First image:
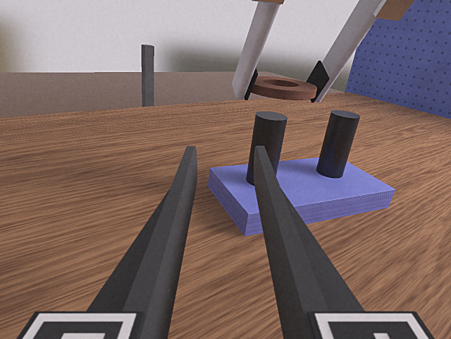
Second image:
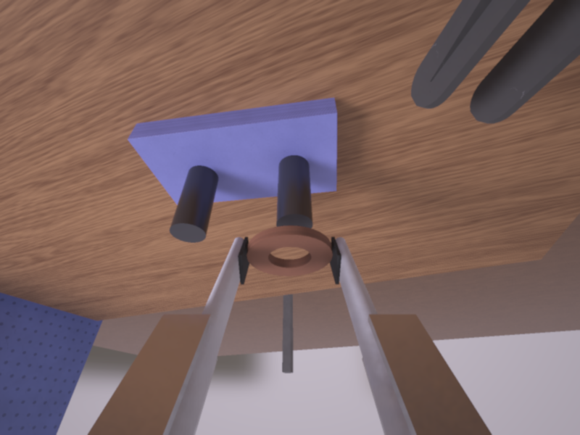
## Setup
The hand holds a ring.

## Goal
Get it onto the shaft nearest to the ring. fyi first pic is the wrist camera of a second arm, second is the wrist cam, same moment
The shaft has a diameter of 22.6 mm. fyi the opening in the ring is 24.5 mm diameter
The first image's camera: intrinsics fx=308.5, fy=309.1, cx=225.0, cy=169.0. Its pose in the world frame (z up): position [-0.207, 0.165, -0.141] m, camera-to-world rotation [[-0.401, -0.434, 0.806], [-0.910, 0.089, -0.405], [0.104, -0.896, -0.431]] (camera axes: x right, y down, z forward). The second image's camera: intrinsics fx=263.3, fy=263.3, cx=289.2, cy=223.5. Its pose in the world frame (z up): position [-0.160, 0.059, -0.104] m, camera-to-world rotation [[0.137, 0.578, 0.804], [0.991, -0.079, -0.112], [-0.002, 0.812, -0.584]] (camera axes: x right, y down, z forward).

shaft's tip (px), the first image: (271, 115)
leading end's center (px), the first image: (279, 91)
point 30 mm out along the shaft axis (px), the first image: (279, 71)
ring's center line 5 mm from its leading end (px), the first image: (280, 84)
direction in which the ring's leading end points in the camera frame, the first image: [-0.09, 0.90, 0.44]
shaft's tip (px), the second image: (294, 225)
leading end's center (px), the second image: (289, 249)
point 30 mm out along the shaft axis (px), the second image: (295, 269)
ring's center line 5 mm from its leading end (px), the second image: (289, 256)
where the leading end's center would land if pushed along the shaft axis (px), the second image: (289, 225)
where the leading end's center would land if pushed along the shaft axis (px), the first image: (275, 115)
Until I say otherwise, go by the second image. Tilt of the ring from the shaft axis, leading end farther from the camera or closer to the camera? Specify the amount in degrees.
0°
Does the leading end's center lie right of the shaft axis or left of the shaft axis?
left
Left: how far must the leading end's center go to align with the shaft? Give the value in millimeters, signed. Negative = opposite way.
-3.0
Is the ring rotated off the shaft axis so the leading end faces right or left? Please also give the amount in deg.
left, 1°
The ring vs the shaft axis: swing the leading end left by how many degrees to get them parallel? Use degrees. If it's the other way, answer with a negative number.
-1
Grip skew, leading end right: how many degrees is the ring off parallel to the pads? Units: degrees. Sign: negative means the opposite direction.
-1
